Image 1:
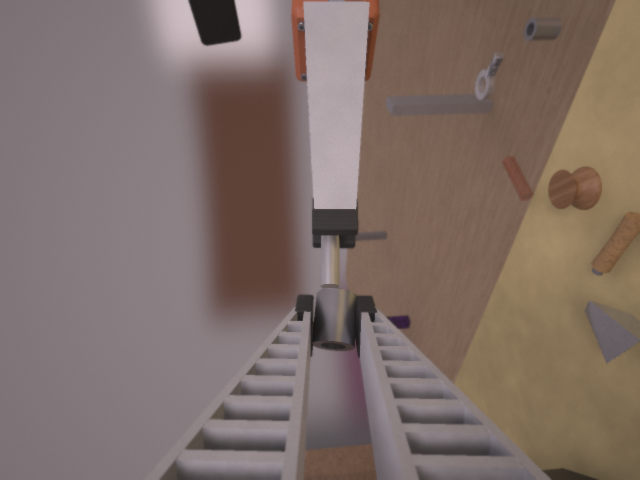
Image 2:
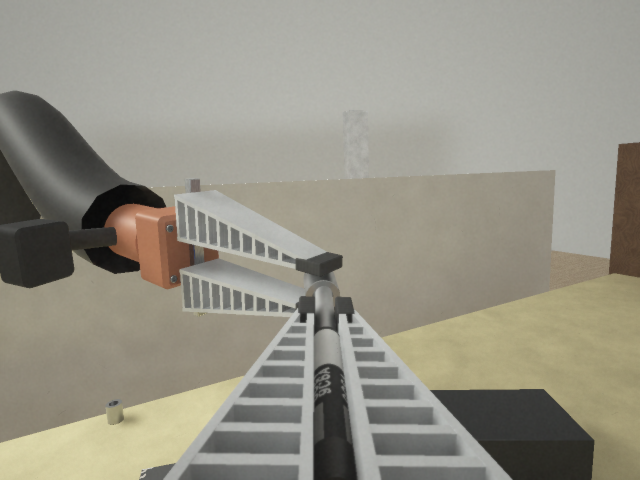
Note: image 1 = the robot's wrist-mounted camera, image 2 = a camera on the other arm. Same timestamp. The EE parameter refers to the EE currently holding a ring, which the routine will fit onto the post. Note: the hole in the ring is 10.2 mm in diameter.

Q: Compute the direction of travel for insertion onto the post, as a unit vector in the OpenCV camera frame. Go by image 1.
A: [0.02, -0.92, 0.40]
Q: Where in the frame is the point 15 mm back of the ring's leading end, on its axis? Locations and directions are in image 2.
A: (320, 283)
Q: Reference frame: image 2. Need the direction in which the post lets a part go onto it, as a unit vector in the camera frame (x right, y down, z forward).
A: [0.00, 0.24, -0.97]
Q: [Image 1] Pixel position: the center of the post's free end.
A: (330, 286)
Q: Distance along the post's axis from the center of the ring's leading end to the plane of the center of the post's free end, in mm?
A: 4 mm
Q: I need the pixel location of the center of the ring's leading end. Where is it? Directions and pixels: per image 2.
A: (322, 296)
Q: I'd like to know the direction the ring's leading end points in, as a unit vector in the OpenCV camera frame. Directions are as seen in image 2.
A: [0.08, 0.32, -0.95]
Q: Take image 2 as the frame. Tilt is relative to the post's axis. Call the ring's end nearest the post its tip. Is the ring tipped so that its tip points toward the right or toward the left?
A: Its tip points toward the right.
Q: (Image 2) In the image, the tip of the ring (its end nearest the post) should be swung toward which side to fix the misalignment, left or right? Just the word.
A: left
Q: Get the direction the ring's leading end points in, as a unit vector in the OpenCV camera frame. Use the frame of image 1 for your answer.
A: [0.10, -0.88, 0.47]
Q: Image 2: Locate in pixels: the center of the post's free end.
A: (323, 293)
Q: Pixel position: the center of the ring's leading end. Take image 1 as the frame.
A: (336, 295)
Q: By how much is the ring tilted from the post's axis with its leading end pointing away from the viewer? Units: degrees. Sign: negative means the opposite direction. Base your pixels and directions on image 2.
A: +5
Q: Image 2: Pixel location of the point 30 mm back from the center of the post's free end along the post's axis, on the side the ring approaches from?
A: (322, 272)
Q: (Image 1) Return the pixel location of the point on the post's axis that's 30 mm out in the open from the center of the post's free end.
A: (329, 360)
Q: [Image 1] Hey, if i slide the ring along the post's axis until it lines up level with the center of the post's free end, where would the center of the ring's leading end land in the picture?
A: (336, 286)
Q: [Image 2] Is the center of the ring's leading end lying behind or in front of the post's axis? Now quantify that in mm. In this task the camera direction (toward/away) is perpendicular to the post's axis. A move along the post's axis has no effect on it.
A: behind, 3 mm
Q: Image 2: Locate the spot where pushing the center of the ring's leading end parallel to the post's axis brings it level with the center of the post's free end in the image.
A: (323, 299)
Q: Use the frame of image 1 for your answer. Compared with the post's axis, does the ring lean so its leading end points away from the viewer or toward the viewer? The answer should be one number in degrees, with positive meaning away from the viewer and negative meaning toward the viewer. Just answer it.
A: +5
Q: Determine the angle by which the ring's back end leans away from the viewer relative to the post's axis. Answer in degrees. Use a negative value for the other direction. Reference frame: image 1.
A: -5
